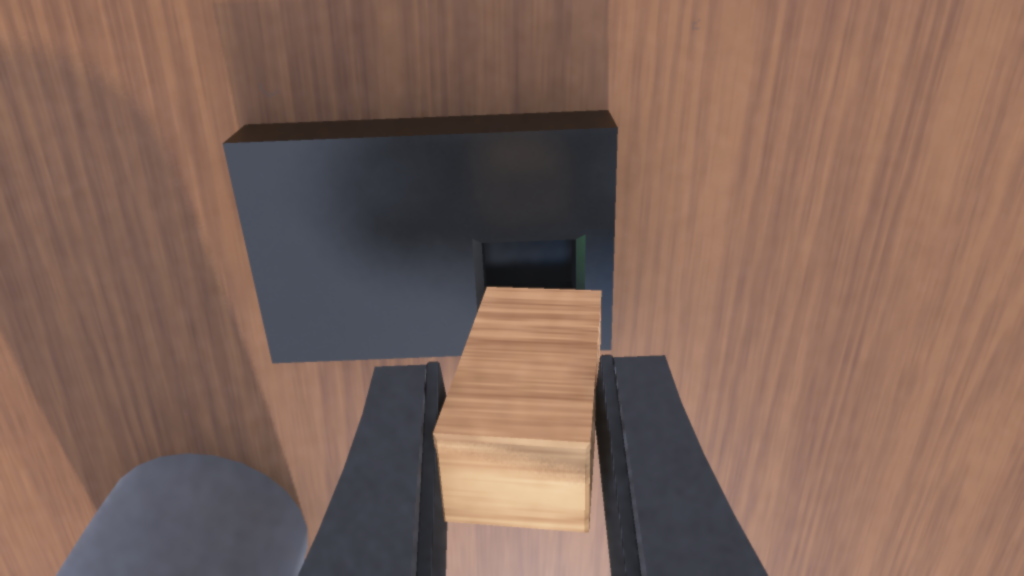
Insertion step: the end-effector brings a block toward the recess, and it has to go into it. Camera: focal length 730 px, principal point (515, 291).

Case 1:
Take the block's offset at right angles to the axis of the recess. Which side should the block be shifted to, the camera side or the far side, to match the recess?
The far side, 5.9 mm.
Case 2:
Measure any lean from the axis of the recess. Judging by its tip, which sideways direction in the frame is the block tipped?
Right
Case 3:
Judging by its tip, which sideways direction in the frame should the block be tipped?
Left
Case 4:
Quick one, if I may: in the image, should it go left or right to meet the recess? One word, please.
left
